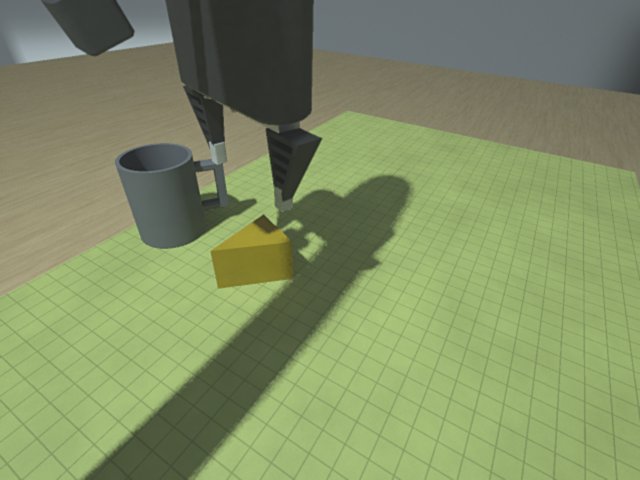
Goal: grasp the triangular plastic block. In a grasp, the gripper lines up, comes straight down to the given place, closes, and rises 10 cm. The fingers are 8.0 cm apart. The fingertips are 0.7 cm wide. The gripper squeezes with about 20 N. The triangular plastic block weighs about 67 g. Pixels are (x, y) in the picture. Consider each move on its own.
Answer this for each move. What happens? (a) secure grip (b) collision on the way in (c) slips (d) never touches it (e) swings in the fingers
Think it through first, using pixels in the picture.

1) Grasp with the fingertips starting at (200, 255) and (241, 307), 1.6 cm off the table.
Way in: clear.
The fingers overlap it by 2.8 cm from their tips.
Width at the pads: 0.2 cm
Once gripped, the pads press on it about 20° from head-on.
Weight: about 67 g
Center of mass: (258, 253), 4.0 cm horizontally from the middle of where it's gripped
The pads can hold that.
Answer: a

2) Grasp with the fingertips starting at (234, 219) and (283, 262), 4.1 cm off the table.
Way in: clear.
The fingers overlap it by 0.4 cm from their tips.
Width at the pads: 3.7 cm
Once gripped, the pads press on it about 20° from head-on.
Weight: about 67 g
Center of mass: (258, 253), 0.1 cm horizontally from the middle of where it's gripped
The pads can hold that.
Answer: a

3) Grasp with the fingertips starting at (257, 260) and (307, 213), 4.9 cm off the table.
Way in: clear.
Between the pads: nothing. They close 0.5 cm short of it.
Answer: d

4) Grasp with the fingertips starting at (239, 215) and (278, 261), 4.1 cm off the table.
Way in: clear.
The fingers overlap it by 0.3 cm from their tips.
Width at the pads: 3.8 cm
Once gripped, the pads press on it about 20° from head-on.
Weight: about 67 g
Center of mass: (258, 253), 0.2 cm horizontally from the middle of where it's gripped
The pads can hold that.
Answer: a

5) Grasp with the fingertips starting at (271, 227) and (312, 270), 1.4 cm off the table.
Way in: clear.
Between the pads: nothing. They close 1.0 cm to the side of it.
Answer: d

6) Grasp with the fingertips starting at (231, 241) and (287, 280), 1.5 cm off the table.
Way in: clear.
The fingers overlap it by 2.9 cm from their tips.
Width at the pads: 3.8 cm
Once gripped, the pads press on it about 20° from head-on.
Weight: about 67 g
Center of mass: (258, 253), 0.2 cm horizontally from the middle of where it's gripped
The pads can hold that.
Answer: a
